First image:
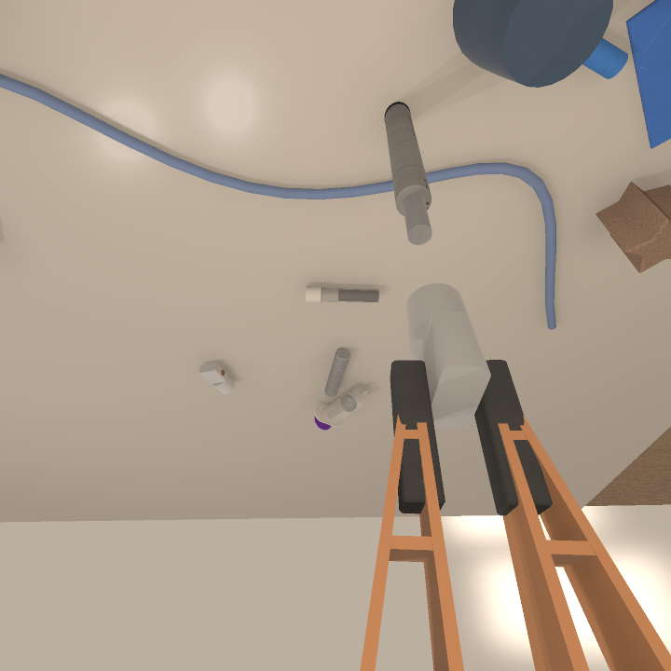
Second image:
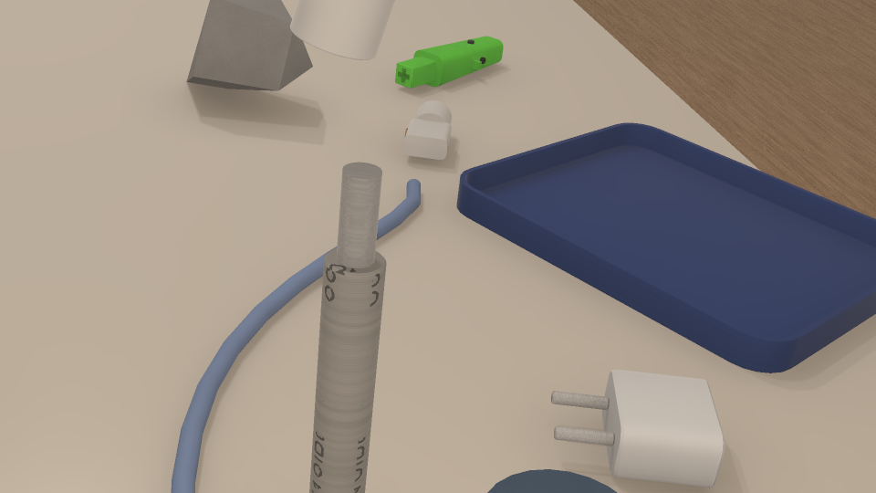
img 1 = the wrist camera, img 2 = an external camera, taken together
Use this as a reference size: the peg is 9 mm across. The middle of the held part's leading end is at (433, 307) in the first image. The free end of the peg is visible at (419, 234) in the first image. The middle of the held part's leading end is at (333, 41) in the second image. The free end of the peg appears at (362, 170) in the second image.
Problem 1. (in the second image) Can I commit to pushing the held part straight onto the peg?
No. Tilt the held part's rear end 14° to the left and 2° nearer to the camera, pivoting on its leading end. Move the held part 8.2 mm to the right and 2.4 mm further from the camera. Then guide it straight on.
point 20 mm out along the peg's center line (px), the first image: (426, 269)
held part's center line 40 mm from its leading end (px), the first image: (455, 392)
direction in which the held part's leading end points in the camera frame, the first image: [0.09, -0.59, 0.80]
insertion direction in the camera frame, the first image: [0.04, -0.77, 0.64]
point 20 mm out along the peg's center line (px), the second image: (369, 85)
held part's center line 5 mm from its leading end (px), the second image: (340, 19)
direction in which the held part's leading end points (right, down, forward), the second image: [-0.34, 0.85, 0.40]
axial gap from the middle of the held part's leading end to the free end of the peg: 29.8 mm
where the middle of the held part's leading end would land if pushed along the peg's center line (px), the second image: (325, 172)
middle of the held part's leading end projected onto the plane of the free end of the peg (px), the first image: (423, 252)
